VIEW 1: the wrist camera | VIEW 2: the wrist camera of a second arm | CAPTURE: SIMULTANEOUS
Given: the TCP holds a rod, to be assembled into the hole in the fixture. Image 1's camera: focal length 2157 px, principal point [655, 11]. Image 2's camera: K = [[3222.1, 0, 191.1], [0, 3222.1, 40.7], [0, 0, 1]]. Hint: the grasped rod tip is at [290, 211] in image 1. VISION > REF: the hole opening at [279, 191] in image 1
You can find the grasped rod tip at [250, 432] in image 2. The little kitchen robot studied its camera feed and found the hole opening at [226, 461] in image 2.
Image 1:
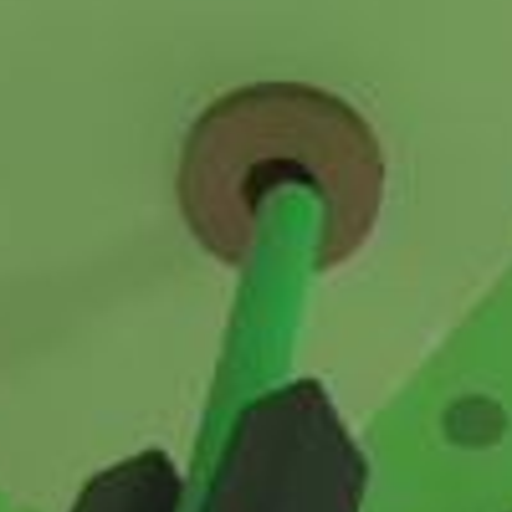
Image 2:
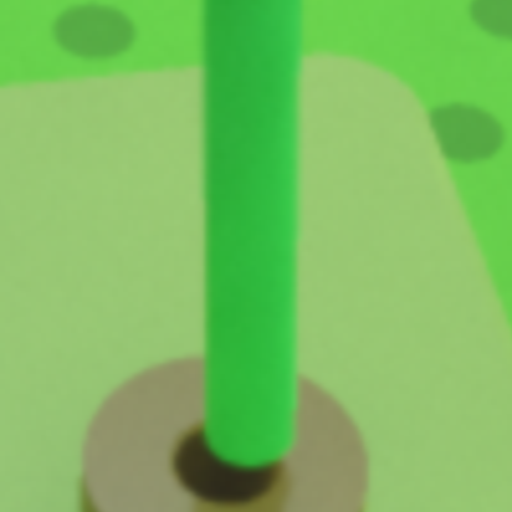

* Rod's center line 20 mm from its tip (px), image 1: [268, 305]
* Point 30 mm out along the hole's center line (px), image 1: [248, 362]
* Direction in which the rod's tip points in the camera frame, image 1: [-0.06, -0.32, 0.94]
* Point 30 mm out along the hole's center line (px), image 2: [261, 143]
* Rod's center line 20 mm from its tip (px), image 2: [251, 213]
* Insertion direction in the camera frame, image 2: [-0.07, 0.74, 0.67]
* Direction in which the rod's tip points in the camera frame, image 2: [0.01, 0.77, 0.64]
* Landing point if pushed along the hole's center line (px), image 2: [247, 456]
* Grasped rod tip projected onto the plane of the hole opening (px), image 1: [293, 198]
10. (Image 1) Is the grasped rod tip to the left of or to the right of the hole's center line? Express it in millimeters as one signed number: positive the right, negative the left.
1.4
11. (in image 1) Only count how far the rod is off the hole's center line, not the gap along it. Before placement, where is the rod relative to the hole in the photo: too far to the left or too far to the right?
It's too far to the right.
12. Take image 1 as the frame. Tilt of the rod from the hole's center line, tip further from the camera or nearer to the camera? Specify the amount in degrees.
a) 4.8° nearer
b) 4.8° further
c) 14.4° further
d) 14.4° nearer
b
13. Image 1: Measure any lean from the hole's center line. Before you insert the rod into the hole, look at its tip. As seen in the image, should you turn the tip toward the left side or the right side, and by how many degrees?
The left side, 1.7 degrees
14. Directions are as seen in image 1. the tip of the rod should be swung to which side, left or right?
left
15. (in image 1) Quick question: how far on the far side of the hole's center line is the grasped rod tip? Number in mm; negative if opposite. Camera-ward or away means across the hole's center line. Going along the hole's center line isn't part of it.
0.6
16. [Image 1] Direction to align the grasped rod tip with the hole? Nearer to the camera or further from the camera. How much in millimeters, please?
0.6 mm nearer
